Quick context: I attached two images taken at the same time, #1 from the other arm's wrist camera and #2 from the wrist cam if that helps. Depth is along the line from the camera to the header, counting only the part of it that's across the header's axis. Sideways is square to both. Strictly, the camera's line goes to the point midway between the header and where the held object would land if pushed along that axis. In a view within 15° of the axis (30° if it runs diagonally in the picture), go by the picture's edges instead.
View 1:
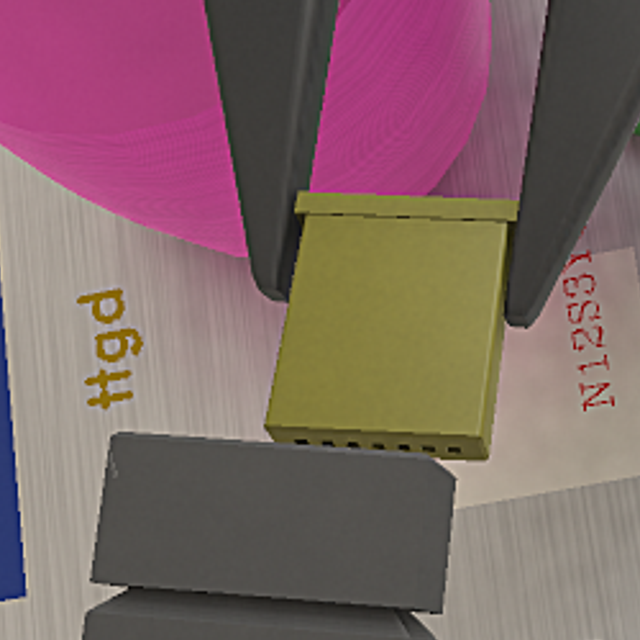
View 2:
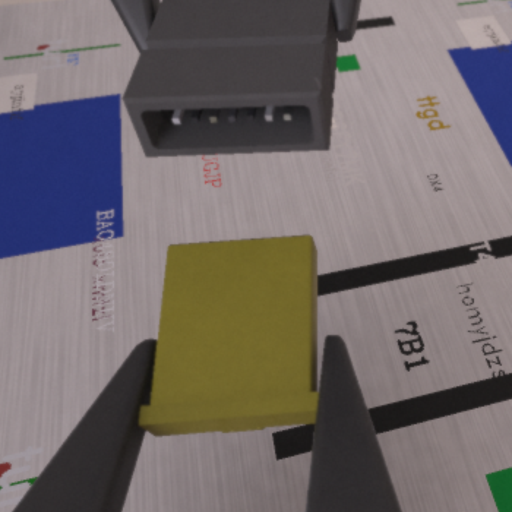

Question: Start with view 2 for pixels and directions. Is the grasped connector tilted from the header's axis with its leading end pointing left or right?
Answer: Left
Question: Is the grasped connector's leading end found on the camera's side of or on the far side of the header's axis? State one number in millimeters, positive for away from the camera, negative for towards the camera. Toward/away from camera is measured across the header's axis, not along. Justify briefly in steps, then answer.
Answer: View 2: leading end at (244, 247), header at (229, 127)
View 1: leading end at (377, 446), header at (290, 452)
Let g be the gap along the axis, d the offset away from view 2's camera, and s the offset to the right in view 2
s ≈ 4.1 mm
In view 2 it looks 13.5 mm out along the axis: 0.64 g + 0.77 d - 0.03 s = 13.5
In view 1 it looks 1.3 mm out along the axis: 0.99 g - 0.11 d - 0.09 s = 1.3
Solving: g = 3.3 mm, d = 14.9 mm
=> 14.9
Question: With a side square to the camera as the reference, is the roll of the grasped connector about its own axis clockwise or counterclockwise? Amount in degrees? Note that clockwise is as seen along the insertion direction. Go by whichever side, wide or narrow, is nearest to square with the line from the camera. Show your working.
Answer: Across its leading end, its midline runs from (173, 252) to (315, 242)
Square to the camera, that would run from (169, 243) to (315, 250)
So it's rolled about 15° counterclockwise
=> Counterclockwise, 15 degrees
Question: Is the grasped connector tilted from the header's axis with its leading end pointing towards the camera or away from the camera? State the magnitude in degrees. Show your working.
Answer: If it were straight, the grasped connector would be seen about 48° from end-on
It's seen about 62° from end-on
Its back end leans 62 - 48 = 14° away from the camera, so its leading end points towards the camera
=> Towards, 14 degrees
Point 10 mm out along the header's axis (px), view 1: (308, 303)
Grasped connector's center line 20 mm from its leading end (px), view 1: (412, 228)
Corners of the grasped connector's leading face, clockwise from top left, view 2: (166, 243), (312, 233), (318, 250), (179, 260)
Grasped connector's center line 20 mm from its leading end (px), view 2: (235, 410)
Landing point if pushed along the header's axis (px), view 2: (247, 227)
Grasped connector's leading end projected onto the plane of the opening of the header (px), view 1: (372, 488)
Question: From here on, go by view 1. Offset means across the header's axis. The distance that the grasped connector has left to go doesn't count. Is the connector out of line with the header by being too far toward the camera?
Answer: No
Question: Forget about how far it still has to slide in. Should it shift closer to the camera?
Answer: Yes
